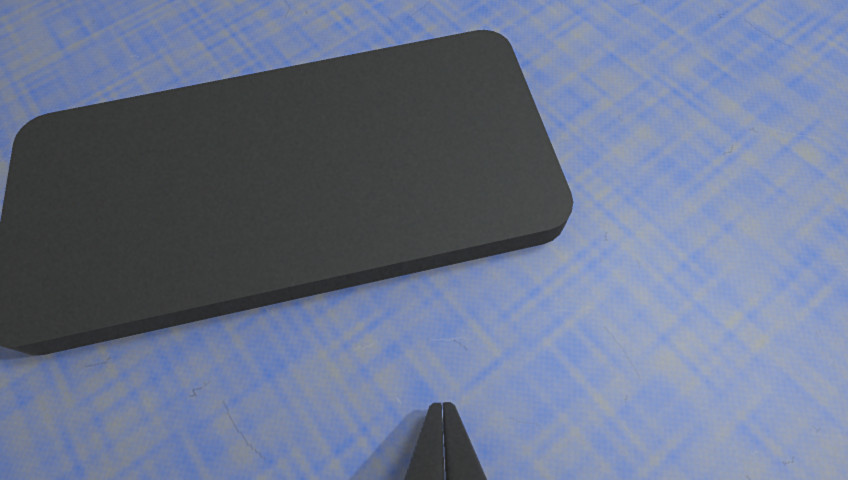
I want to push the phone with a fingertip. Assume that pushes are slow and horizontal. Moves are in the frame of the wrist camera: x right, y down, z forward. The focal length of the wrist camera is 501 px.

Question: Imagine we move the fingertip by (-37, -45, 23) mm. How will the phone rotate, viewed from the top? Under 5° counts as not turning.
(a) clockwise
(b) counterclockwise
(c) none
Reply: c

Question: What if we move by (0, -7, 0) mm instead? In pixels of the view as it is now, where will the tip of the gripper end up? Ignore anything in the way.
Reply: (442, 381)
